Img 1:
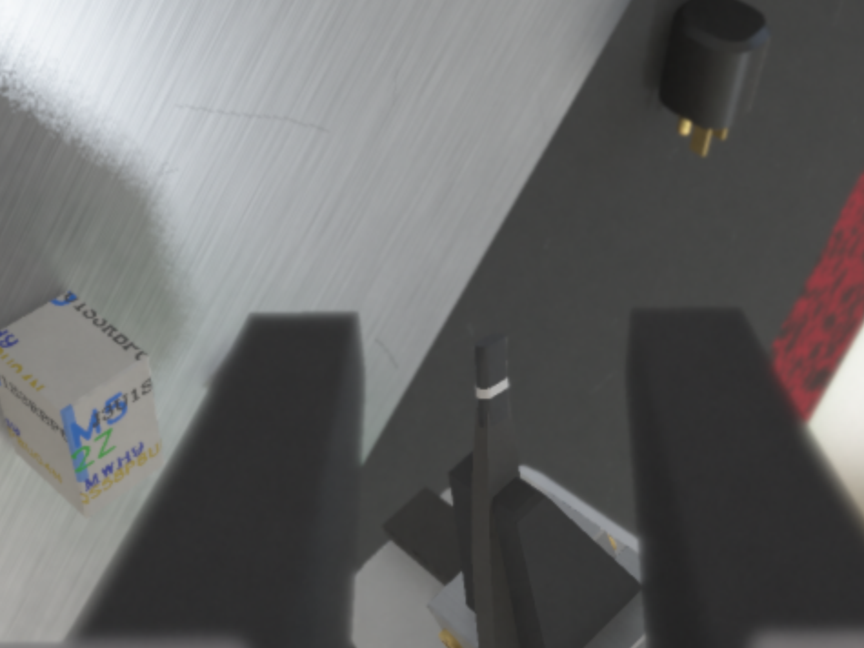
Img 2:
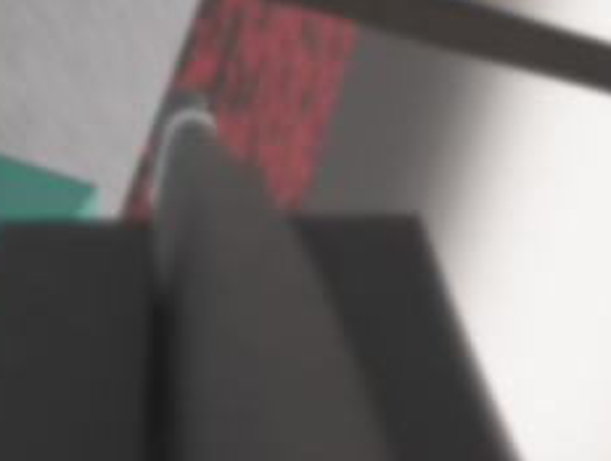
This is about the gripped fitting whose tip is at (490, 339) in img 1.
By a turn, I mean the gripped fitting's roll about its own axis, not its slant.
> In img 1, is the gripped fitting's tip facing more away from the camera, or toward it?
toward

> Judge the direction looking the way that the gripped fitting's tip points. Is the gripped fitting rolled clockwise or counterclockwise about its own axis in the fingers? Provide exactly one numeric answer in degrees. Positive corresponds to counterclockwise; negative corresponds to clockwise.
-14
